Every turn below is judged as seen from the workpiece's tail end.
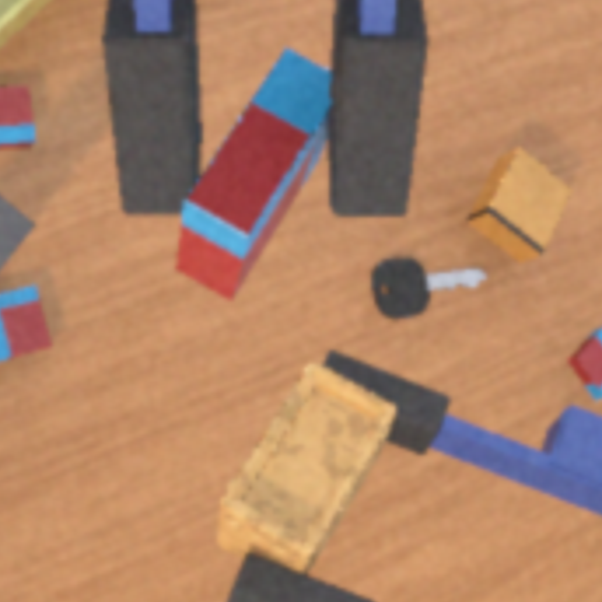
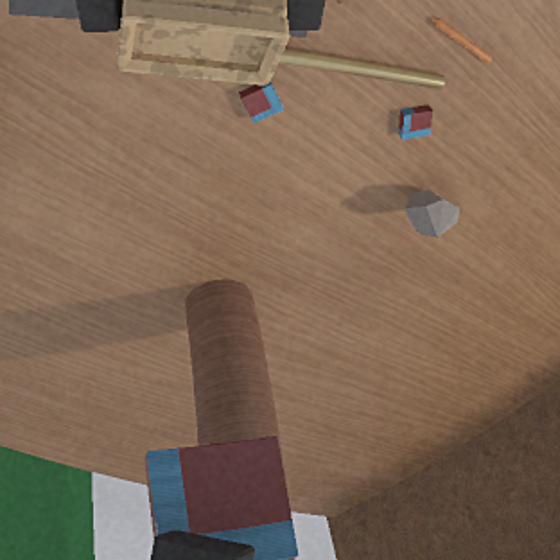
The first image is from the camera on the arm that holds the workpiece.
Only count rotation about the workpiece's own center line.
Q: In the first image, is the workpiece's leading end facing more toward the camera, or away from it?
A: Away
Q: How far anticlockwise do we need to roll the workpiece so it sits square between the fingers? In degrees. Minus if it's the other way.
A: 29
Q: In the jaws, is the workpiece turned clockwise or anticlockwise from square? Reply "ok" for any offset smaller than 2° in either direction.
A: Clockwise
